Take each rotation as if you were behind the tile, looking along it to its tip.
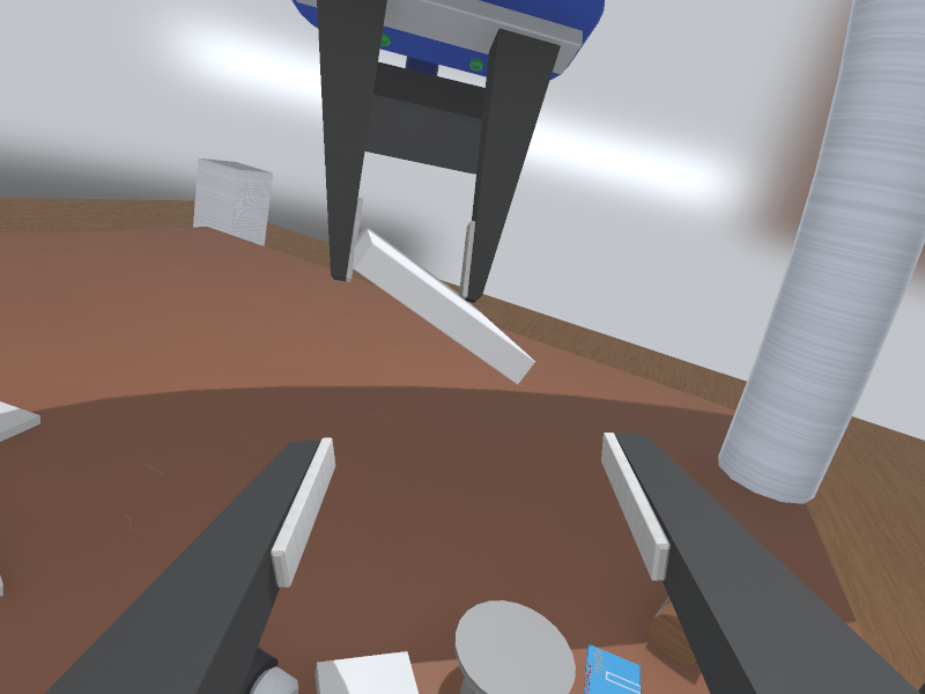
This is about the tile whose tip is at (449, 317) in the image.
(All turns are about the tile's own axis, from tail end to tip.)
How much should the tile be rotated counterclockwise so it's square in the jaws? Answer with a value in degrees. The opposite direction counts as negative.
-26

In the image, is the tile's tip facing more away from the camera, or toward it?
toward

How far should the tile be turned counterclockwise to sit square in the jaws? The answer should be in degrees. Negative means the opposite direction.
-26
